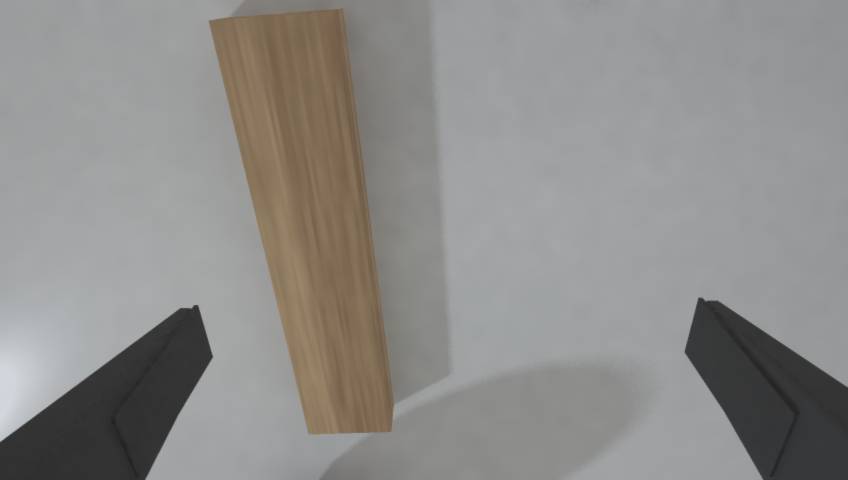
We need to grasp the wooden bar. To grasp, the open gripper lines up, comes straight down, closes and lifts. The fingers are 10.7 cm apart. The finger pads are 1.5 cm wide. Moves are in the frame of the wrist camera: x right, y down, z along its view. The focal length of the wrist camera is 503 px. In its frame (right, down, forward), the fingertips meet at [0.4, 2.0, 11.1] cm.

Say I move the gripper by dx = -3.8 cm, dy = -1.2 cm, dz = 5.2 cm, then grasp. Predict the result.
It's held firmly, and lifts cleanly.

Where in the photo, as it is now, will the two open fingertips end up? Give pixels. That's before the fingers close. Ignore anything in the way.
[160, 267] and [486, 261]

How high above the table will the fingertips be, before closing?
0.4 cm

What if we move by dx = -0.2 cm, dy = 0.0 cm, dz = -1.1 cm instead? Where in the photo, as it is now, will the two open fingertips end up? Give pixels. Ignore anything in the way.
[174, 341] and [711, 335]

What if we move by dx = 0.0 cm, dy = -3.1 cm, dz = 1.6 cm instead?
[233, 197] and [656, 188]
